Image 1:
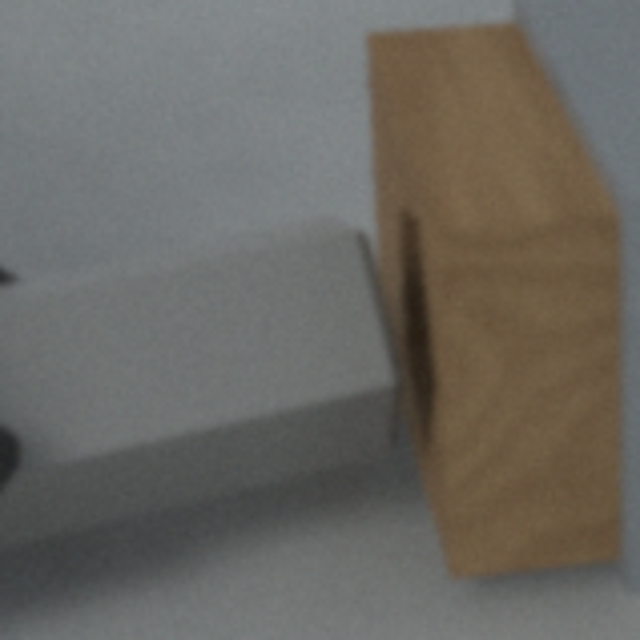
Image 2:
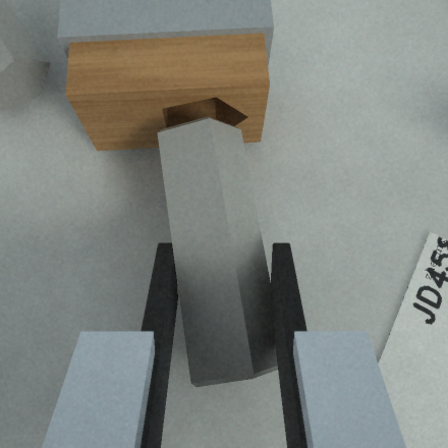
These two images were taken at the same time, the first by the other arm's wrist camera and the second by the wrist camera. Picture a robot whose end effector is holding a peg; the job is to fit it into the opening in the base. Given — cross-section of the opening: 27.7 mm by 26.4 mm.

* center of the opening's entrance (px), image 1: [416, 323]
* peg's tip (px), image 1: [375, 323]
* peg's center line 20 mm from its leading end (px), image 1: [187, 366]
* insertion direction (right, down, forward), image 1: [0.97, -0.09, 0.21]
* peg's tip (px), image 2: [196, 132]
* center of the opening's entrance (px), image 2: [202, 119]
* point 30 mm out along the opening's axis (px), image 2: [206, 211]
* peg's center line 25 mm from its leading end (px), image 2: [208, 210]
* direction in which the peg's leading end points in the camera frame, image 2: [-0.17, -0.93, 0.33]
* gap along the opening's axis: 4 mm
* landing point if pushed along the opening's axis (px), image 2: [195, 121]
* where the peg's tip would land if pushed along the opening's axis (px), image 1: [414, 319]

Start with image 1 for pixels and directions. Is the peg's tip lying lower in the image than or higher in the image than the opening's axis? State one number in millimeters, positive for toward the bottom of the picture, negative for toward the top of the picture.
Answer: 0

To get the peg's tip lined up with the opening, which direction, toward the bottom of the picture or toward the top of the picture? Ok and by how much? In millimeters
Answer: 0 mm

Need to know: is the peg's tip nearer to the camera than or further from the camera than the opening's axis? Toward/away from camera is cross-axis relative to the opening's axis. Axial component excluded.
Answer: further

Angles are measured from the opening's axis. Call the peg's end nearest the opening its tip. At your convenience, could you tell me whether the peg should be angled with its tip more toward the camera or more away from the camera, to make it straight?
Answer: Toward

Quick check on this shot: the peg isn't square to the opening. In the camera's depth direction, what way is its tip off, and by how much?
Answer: Away from the camera, 3°
